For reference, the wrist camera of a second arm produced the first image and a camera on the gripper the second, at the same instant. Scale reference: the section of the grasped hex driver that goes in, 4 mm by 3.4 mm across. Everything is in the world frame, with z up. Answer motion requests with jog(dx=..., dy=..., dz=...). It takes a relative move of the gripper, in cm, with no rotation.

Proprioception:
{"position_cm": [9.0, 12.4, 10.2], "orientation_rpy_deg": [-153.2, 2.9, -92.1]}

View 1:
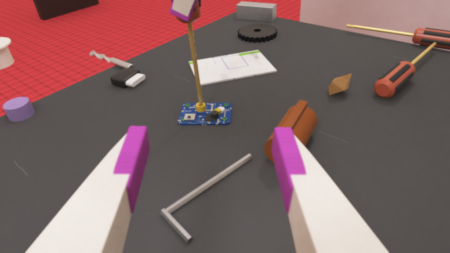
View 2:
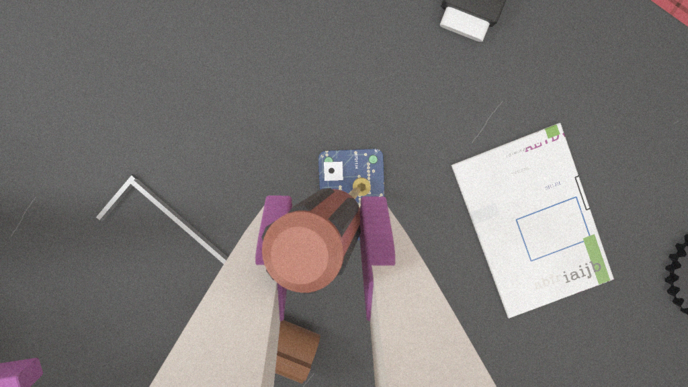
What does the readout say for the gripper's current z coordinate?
10.2
